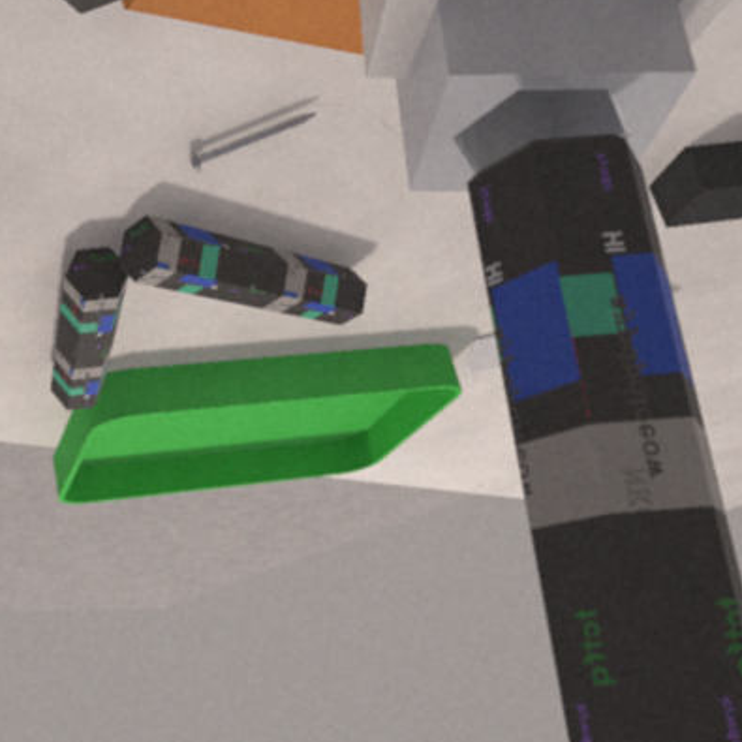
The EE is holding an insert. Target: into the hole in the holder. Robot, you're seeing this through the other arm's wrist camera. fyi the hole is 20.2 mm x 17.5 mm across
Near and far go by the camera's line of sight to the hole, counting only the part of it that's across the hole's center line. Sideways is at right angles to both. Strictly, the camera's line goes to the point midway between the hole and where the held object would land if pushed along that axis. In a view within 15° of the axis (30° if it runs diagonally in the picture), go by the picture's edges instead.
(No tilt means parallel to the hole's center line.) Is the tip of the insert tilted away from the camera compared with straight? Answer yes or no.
no
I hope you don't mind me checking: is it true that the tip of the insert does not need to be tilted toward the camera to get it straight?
Yes
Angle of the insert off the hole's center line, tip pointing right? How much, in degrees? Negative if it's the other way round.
-1
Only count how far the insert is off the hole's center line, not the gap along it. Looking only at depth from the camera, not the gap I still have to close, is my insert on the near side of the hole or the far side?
It's on the near side.
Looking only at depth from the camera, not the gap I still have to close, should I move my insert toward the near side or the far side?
Toward the far side.
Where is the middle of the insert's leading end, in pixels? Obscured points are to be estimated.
(552,166)
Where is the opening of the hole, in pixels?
(541,136)
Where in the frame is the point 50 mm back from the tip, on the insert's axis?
(649,624)
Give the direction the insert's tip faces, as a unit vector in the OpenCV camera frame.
[-0.07, -0.94, 0.34]
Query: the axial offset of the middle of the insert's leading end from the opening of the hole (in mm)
7.5 mm
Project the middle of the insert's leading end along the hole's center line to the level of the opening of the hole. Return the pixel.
(541,112)
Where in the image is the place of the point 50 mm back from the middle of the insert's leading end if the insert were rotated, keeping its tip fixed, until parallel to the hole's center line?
(641,616)
